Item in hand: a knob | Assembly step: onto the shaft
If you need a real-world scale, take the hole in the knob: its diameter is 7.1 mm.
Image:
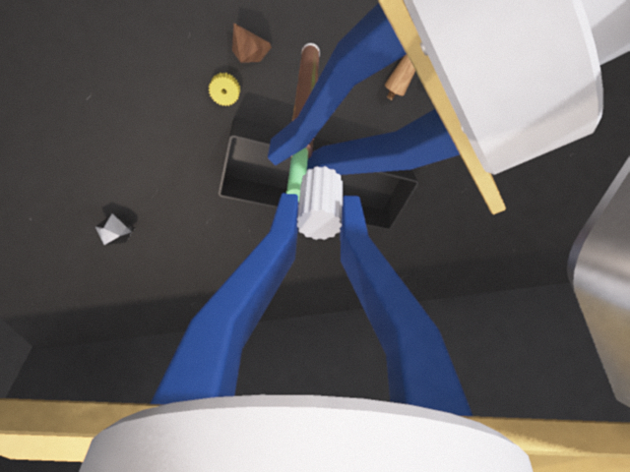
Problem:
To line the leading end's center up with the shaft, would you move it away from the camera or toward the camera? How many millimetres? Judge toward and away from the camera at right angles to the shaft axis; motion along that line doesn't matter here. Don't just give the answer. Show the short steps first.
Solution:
Leading end at (321, 182), shaft at (295, 195)
Gap along the axis ≈ 2.0 mm
Pushed straight on, it lands at (321, 178)
Its miss has a component of 19.0 px toward the camera
Scale that way ≈ 2.0 px/mm
Offset = 19.0 / 2.0 = 9.5 mm
Final answer: Away, 9.5 mm
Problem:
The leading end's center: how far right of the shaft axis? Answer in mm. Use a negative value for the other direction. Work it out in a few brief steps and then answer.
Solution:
Leading end at (321, 182), shaft at (295, 195)
Gap along the axis ≈ 2.0 mm
Pushed straight on, it lands at (321, 178)
Its miss has a component of 24.9 px right
Scale that way ≈ 2.68 px/mm
Offset = 24.9 / 2.68 = 9.3 mm
Final answer: 9.3
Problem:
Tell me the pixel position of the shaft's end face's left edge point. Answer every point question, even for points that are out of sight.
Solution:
(286, 195)
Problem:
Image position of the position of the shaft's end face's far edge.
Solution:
(295, 202)
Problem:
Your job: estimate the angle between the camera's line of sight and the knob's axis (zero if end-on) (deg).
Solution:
42°
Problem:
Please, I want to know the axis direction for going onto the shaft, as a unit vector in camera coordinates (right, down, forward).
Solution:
[0.03, -0.74, 0.67]
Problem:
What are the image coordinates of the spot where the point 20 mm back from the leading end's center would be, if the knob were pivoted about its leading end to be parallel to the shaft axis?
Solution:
(320, 223)
